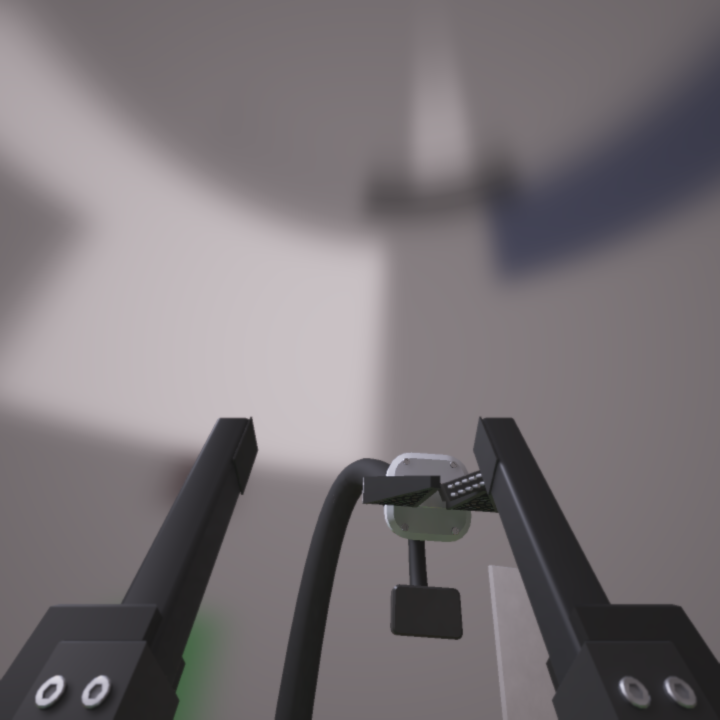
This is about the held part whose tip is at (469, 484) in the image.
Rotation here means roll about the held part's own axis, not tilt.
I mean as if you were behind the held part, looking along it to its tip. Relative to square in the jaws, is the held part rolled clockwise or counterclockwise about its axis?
clockwise
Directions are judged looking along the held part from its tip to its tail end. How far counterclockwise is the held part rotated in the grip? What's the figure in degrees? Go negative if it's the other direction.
22.9
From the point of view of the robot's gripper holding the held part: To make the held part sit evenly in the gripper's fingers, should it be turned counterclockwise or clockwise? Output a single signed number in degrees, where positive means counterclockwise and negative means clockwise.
22.9
